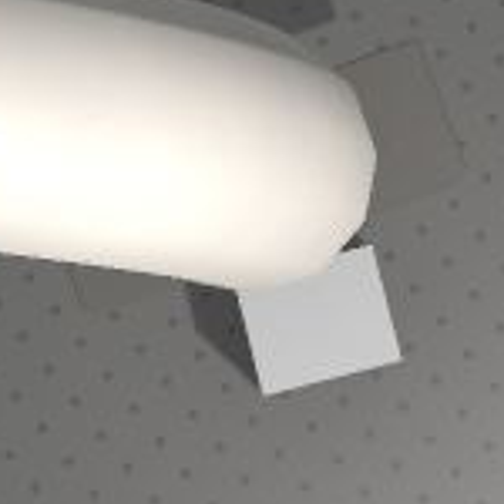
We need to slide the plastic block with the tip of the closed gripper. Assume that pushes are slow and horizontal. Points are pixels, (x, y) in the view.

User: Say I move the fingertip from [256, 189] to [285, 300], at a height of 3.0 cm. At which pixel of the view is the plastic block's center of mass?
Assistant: [317, 321]

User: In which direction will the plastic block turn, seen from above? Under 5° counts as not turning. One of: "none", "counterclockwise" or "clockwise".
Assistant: counterclockwise
